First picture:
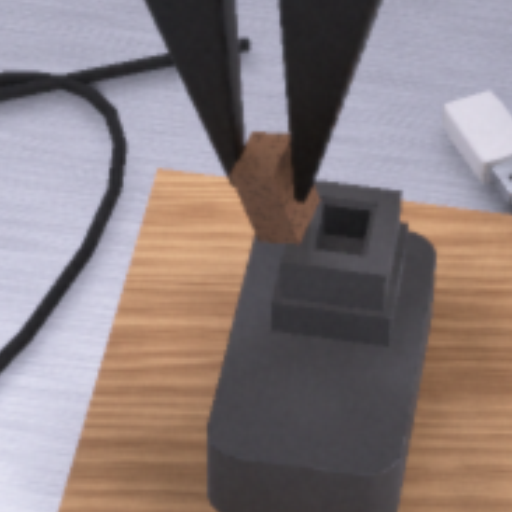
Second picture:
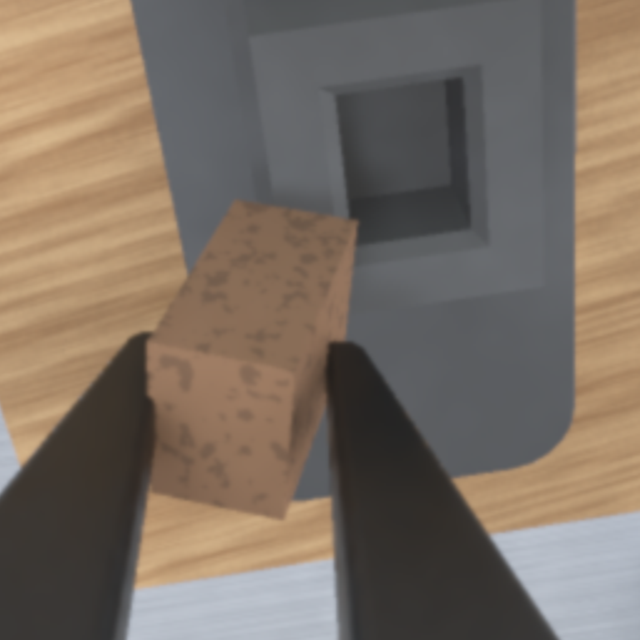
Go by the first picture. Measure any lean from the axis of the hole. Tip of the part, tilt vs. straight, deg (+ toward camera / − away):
2°
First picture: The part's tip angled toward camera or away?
toward
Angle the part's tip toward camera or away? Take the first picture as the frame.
away
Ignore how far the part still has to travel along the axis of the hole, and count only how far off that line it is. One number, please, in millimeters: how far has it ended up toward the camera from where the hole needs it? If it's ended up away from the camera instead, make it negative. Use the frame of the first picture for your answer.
+4.8 mm
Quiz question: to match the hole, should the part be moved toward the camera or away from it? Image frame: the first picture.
Away from it
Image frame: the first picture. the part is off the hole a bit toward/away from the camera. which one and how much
toward, 4.8 mm
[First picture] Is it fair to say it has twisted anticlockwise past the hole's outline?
No
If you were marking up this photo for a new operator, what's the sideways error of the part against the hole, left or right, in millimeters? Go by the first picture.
Left, 13.1 mm
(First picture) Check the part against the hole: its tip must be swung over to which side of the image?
Left
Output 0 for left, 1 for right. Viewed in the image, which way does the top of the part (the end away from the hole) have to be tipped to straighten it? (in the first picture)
1
